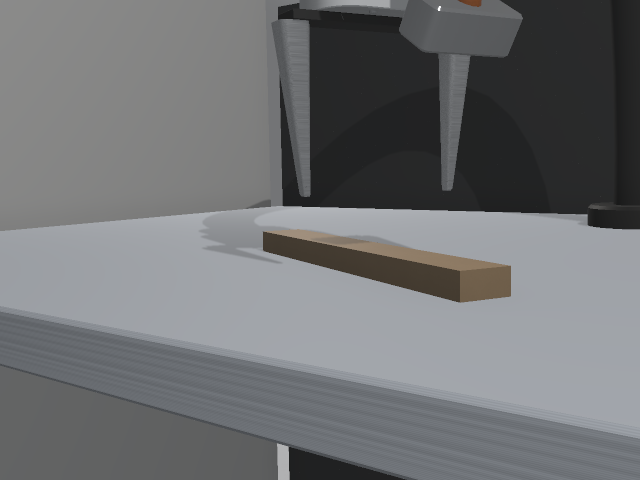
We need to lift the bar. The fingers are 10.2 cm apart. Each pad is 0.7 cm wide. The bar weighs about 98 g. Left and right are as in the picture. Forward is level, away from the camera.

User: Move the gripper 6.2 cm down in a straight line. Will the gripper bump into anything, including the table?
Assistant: Yes
